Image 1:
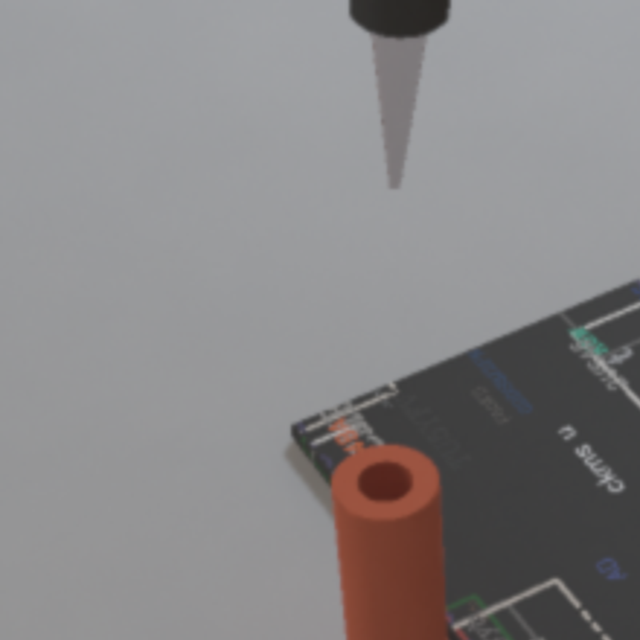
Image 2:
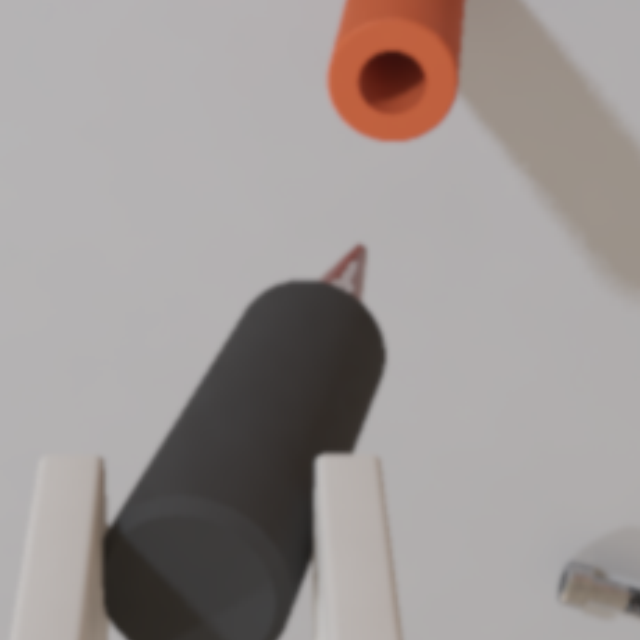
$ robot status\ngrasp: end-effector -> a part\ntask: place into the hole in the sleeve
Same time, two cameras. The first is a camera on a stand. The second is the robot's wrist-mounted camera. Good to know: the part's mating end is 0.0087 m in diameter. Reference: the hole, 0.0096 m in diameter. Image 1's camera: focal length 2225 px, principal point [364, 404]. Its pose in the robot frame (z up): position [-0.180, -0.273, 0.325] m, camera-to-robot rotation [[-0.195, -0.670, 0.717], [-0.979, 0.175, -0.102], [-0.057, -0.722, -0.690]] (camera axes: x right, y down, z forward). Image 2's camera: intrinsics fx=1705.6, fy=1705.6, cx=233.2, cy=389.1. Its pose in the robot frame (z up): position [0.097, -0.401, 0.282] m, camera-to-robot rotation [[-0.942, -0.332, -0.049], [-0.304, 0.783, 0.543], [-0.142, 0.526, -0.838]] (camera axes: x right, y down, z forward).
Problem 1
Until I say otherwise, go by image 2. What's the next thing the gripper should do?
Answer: Tilt the part's rear end 6° right and 7° away from the camera, pivoting on its tip. Move the part 5 mm away from the camera. Then guide it straight in.
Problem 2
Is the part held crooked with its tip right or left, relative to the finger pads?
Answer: Right
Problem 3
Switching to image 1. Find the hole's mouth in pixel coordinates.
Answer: [385, 481]
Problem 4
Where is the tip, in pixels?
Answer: [394, 186]
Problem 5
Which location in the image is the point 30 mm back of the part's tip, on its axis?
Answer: [399, 2]
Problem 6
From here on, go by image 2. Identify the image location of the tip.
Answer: [360, 251]
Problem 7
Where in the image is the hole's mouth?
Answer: [392, 82]
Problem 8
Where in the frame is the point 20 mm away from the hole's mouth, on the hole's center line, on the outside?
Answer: [382, 140]
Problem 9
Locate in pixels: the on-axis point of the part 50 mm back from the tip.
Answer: [259, 452]
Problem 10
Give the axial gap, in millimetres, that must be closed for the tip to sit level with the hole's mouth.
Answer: 61 mm
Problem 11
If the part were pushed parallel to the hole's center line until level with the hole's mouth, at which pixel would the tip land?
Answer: [395, 48]
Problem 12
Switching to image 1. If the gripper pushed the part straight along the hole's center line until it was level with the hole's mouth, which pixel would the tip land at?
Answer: [411, 471]
